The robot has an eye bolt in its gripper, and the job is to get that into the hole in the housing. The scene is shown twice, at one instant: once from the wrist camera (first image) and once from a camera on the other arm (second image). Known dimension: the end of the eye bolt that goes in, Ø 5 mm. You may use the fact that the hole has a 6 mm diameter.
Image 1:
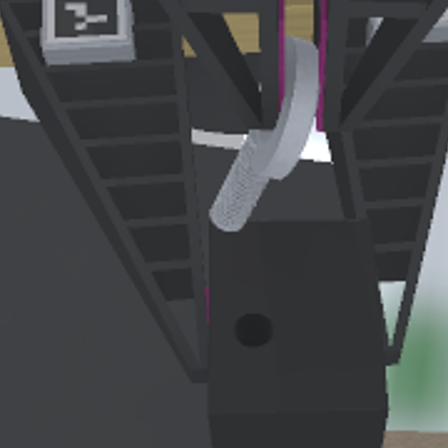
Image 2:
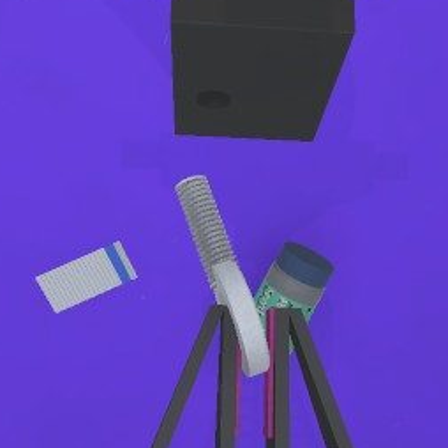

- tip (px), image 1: [227, 217]
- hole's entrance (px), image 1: [253, 330]
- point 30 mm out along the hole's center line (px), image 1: [247, 188]
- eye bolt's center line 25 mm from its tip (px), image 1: [296, 84]
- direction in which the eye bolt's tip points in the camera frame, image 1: [-0.40, 0.44, 0.81]
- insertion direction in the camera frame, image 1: [-0.03, 0.48, 0.87]
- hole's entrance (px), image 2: [213, 99]
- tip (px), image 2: [190, 182]
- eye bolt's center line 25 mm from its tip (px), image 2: [249, 345]
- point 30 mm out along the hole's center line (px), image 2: [207, 278]
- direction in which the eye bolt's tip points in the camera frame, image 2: [-0.35, -0.89, 0.28]
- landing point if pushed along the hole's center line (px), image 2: [195, 78]
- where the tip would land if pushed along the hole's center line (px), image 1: [233, 295]
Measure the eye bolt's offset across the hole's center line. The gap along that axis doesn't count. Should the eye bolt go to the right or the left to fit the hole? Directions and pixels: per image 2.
It should go to the right.
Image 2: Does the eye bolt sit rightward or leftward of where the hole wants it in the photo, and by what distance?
Leftward, 3.0 mm
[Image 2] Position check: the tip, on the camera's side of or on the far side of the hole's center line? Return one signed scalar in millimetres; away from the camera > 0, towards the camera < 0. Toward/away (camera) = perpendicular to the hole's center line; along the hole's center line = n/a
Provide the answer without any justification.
-6.4
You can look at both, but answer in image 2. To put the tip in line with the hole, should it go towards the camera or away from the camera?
away
